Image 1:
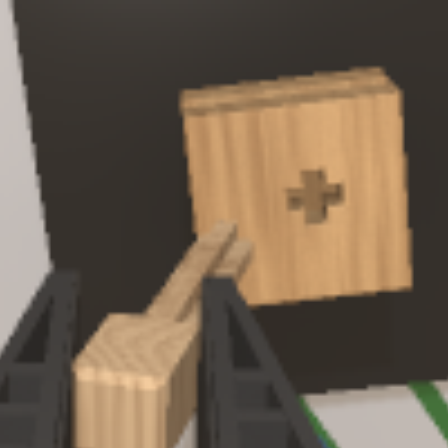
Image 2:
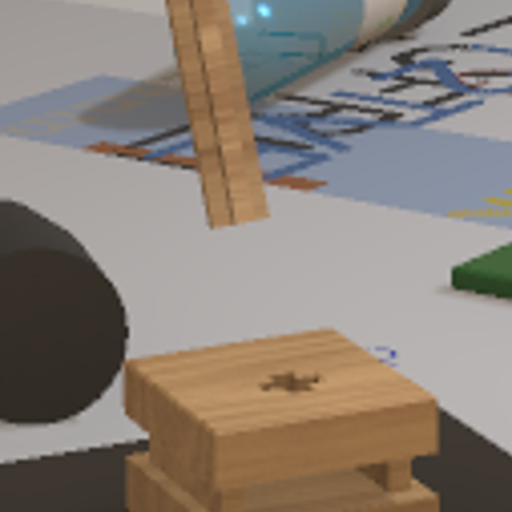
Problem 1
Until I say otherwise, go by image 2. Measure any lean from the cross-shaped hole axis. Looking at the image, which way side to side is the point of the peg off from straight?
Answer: Right

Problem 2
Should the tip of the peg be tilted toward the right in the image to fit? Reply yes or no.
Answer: no

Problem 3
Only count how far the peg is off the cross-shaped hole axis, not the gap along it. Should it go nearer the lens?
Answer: Yes

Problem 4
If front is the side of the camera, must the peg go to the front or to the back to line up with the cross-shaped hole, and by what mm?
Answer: To the front, 13 mm.

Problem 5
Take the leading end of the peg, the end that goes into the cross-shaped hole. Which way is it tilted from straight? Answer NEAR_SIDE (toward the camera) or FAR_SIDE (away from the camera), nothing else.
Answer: NEAR_SIDE

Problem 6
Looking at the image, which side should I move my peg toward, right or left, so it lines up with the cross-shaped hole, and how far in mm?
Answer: Right, 6 mm

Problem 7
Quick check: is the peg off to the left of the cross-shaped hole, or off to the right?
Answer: It's off to the left.

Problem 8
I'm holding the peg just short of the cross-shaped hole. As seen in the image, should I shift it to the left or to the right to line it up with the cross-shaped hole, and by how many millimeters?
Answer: To the right, 6 mm
